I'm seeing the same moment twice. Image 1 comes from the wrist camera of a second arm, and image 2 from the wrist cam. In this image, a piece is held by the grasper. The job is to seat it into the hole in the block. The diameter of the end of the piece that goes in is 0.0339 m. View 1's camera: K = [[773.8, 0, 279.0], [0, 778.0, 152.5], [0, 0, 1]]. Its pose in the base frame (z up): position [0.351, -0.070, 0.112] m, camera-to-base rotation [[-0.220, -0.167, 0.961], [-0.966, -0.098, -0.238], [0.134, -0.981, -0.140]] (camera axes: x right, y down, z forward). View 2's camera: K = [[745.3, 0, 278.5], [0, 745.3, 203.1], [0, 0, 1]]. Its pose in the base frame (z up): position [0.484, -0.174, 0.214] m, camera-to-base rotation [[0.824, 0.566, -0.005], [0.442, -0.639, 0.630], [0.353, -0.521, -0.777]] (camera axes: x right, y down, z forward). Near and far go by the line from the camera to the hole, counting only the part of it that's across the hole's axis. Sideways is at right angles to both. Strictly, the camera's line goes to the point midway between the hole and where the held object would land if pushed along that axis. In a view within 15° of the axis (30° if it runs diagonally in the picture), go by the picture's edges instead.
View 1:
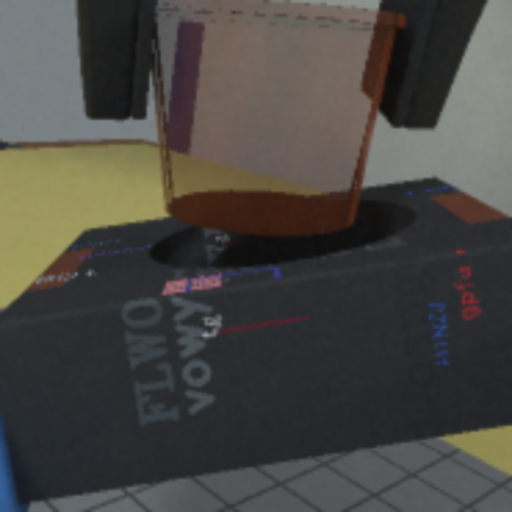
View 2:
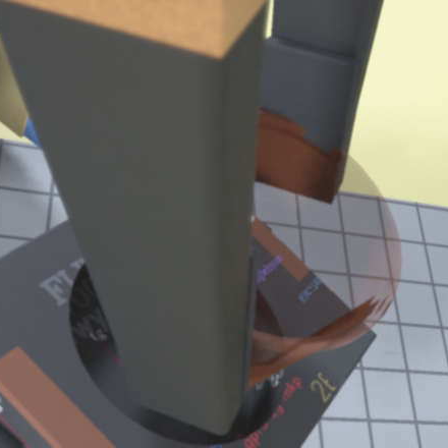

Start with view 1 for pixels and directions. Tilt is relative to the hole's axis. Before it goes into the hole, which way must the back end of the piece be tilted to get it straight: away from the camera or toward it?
The back end must be tilted 2° away from the camera.

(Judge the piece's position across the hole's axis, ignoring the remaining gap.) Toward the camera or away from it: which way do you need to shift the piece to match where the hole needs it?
Toward

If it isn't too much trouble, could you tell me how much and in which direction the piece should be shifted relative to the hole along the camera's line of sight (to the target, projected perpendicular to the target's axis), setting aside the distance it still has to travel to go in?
0.7 mm toward the camera

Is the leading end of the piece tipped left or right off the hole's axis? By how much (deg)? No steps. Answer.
12 degrees left

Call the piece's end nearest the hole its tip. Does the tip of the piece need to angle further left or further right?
Further right
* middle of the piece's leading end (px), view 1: (259, 212)
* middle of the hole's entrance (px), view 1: (282, 229)
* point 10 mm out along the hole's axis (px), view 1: (274, 174)
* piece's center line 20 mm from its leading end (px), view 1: (266, 100)
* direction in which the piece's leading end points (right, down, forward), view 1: [-0.06, 0.99, 0.13]
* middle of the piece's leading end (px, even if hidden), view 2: (206, 313)
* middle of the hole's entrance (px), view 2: (186, 329)
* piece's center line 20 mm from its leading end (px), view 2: (243, 264)
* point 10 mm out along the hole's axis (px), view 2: (210, 302)
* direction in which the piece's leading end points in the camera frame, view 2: [-0.40, 0.55, 0.73]
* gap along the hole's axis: 3.6 mm
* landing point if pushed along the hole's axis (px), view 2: (198, 323)
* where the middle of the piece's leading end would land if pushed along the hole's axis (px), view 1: (262, 231)
